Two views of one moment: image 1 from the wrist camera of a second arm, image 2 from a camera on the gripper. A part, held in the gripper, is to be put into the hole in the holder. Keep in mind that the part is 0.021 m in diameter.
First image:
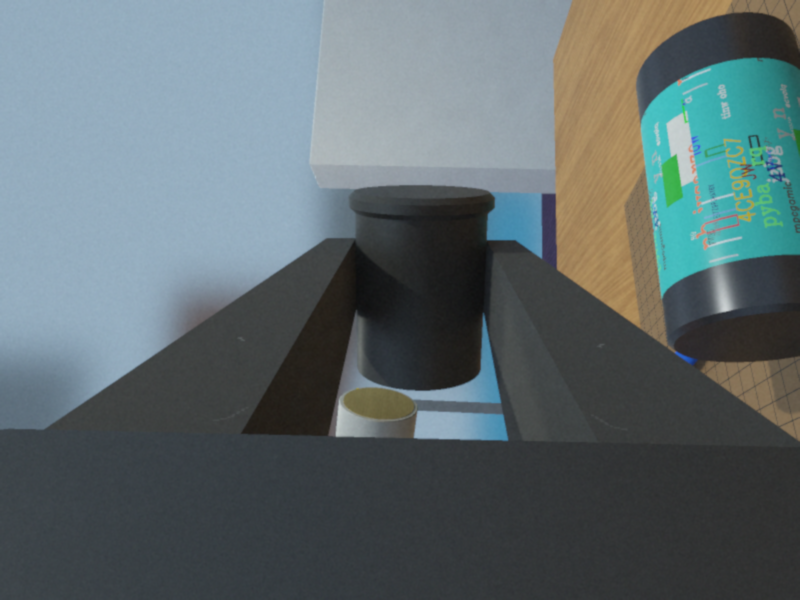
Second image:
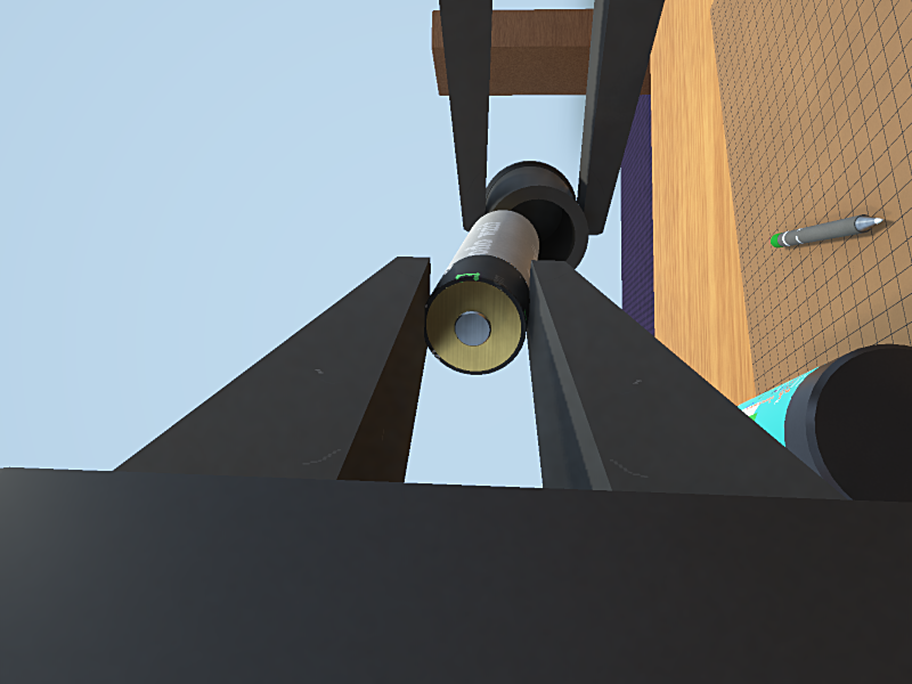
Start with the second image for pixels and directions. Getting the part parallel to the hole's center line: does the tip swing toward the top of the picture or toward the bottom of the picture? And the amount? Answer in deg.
1 degree up

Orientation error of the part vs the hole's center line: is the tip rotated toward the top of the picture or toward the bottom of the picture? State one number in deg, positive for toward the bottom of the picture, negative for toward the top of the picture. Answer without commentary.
1

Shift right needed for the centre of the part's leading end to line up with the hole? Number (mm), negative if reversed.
10.4

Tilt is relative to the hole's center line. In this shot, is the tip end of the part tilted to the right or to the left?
It's tilted to the right.

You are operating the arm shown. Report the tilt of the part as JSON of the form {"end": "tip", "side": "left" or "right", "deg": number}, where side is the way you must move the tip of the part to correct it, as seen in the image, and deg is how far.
{"end": "tip", "side": "left", "deg": 6}

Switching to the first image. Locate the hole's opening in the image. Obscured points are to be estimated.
(418, 364)

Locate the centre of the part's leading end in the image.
(378, 402)

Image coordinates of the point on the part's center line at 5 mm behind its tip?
(376, 419)

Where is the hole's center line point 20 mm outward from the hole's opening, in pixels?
(417, 434)

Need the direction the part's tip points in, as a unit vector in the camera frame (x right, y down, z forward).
[0.11, -0.96, -0.26]

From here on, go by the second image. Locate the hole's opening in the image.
(536, 238)

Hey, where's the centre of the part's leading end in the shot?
(503, 245)

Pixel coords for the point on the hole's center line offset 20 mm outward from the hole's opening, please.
(541, 255)

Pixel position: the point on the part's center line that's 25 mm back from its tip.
(495, 267)

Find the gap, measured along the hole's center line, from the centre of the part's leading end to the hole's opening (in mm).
10.9

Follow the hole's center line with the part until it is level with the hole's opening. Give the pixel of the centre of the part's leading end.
(502, 236)

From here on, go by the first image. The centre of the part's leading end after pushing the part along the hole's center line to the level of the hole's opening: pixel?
(378, 364)
